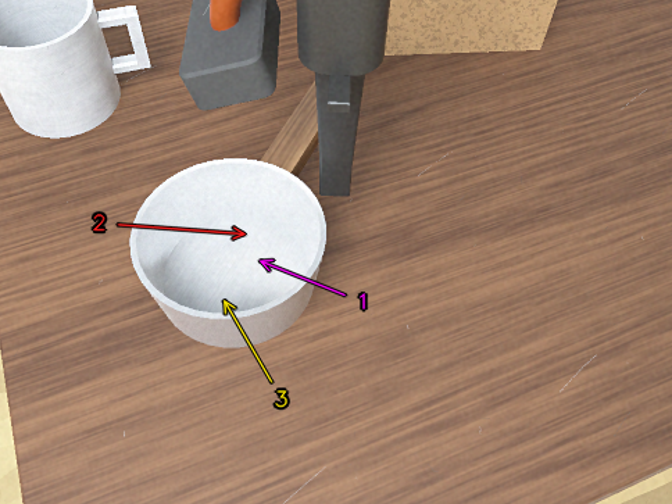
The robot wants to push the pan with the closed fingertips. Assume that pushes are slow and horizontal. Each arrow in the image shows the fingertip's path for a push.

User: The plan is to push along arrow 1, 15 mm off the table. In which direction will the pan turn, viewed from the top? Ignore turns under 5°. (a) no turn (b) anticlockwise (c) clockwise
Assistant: a
